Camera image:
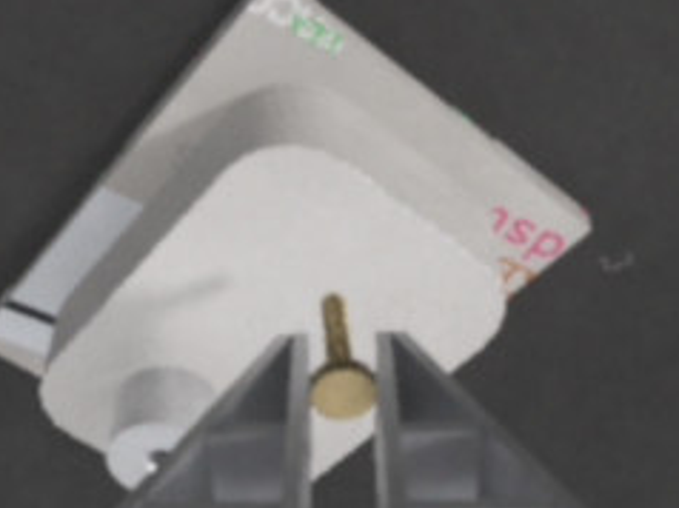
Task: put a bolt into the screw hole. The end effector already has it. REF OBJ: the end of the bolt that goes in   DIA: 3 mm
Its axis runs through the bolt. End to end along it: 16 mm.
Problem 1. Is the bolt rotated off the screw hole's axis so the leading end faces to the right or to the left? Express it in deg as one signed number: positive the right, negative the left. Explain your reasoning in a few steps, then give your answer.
Leading end at [333, 302]
10 mm back along its center line: [339, 357]
If it were straight, that would be at [333, 360]
The difference has a component of 5.0 px to the right
At about 9.14 px/mm, that's 5.0 / 9.14 = 0.5 mm
Its tail end leans asin(0.5 / 10) = 3° that way, so its leading end points to the left
Answer: -3
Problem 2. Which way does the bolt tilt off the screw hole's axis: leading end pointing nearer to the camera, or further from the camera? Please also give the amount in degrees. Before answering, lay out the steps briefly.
Leading end at [333, 302]
10 mm back along its center line: [339, 357]
If it were straight, that would be at [333, 360]
The difference has a component of 3.7 px nearer to the camera
At about 6.83 px/mm, that's 3.7 / 6.83 = 0.5 mm
Its tail end leans asin(0.5 / 10) = 3° that way, so its leading end points further from the camera
Answer: Further, 3°
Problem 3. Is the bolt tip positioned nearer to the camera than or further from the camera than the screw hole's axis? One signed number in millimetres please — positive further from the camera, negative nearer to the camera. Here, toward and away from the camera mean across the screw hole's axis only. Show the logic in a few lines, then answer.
Leading end at [333, 302], screw hole at [161, 461]
Gap along the axis ≈ 1.6 mm
Pushed straight in, it lands at [332, 293]
Its miss has a component of 178.7 px nearer to the camera
Scale that way ≈ 5.74 px/mm
Offset = 178.7 / 5.74 = 31.1 mm
Answer: -31.1
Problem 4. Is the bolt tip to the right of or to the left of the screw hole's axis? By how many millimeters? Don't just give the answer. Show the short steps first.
Leading end at [333, 302], screw hole at [161, 461]
Gap along the axis ≈ 1.6 mm
Pushed straight in, it lands at [332, 293]
Its miss has a component of 158.6 px to the right
Scale that way ≈ 7.93 px/mm
Offset = 158.6 / 7.93 = 20.0 mm
Answer: Right, 20.0 mm
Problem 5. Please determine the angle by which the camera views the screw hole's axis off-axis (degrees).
48°
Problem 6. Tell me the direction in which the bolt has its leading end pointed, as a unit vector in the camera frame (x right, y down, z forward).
[-0.02, -0.68, 0.73]
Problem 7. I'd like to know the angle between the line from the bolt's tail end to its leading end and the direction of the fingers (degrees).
8°
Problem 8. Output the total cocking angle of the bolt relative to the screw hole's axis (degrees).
4°
